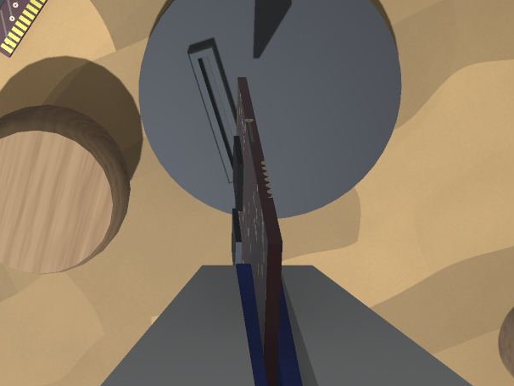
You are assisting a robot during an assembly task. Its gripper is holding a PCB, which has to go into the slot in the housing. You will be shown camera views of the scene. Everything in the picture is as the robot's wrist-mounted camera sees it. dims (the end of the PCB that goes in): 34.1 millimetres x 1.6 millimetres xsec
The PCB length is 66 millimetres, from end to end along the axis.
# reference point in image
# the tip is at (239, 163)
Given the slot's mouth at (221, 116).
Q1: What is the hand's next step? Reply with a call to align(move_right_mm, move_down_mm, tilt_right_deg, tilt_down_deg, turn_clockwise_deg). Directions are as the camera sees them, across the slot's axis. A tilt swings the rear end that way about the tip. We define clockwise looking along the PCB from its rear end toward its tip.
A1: align(1.2, 4.8, 2, -8, -18)
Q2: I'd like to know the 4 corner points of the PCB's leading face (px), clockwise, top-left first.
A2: (237, 76), (246, 76), (242, 242), (233, 242)
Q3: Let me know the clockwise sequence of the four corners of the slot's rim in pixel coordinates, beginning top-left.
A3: (197, 58), (207, 55), (243, 171), (234, 174)
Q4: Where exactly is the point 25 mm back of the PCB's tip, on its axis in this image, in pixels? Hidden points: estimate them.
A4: (247, 219)
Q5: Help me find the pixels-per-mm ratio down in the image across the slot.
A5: 3.4
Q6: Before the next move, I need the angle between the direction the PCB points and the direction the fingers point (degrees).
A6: 0.0
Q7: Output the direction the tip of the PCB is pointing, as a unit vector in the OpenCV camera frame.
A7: [0.00, -0.37, 0.93]
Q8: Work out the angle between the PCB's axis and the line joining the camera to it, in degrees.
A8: 21.9
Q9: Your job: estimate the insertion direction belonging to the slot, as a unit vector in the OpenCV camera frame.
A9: [-0.03, -0.23, 0.97]
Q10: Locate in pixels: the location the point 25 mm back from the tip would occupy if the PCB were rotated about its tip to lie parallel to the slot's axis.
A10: (252, 198)
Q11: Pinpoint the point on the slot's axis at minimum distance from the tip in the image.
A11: (245, 187)
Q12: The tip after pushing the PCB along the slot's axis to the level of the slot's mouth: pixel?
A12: (217, 99)
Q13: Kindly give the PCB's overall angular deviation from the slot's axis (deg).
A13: 8.5
